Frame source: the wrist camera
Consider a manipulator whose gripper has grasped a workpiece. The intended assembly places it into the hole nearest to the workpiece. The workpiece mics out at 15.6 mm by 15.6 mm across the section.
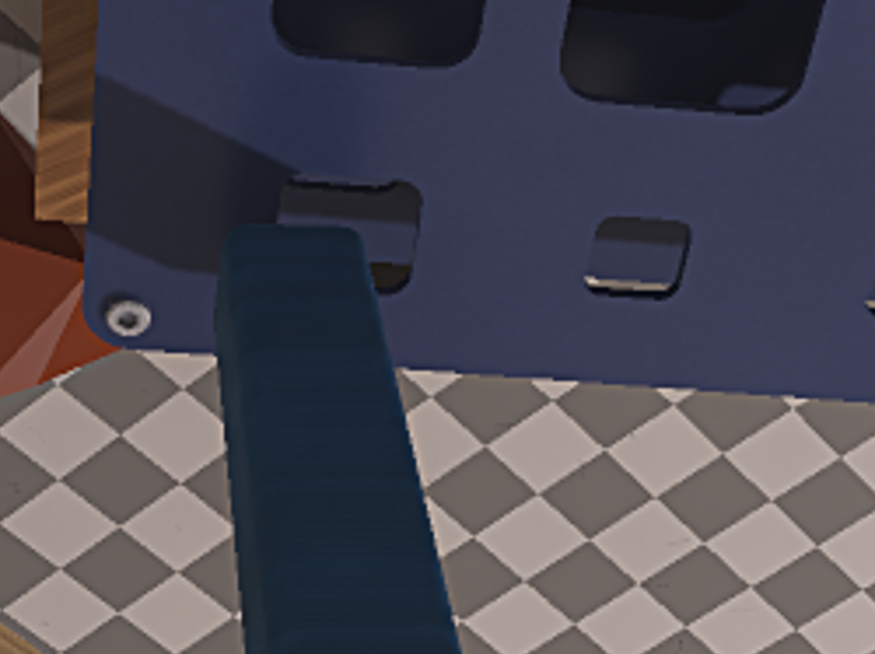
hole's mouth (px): [347, 235]
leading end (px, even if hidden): [288, 281]
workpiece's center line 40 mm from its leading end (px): [333, 559]
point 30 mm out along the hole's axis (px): [353, 415]
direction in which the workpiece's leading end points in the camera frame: [-0.15, -0.44, 0.88]
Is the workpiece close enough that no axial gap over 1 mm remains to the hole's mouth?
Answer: no
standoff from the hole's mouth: 0.72 cm
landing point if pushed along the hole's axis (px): [288, 243]
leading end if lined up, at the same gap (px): [348, 273]
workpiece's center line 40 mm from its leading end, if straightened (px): [283, 558]
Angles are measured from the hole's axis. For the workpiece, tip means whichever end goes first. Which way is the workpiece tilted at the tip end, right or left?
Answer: Left
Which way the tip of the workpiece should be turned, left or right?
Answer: It should be turned to the right.
